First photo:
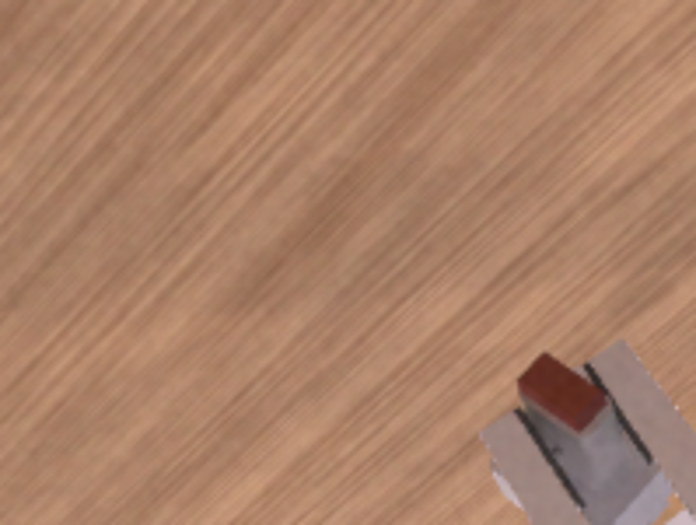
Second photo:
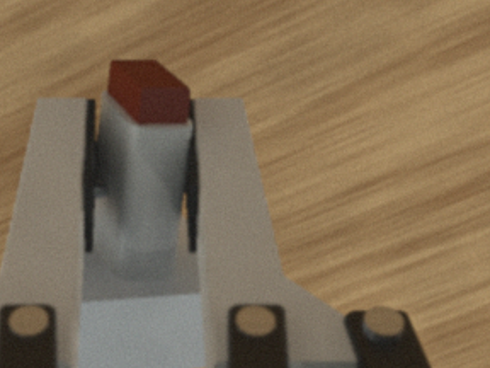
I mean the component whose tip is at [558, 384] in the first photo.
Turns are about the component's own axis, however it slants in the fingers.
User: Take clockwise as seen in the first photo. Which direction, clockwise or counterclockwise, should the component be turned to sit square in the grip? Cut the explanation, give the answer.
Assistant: Clockwise

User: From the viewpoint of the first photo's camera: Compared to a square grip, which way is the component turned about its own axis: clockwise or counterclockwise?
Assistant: Counterclockwise

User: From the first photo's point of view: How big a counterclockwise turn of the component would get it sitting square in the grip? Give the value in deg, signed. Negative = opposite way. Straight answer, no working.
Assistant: -19.4
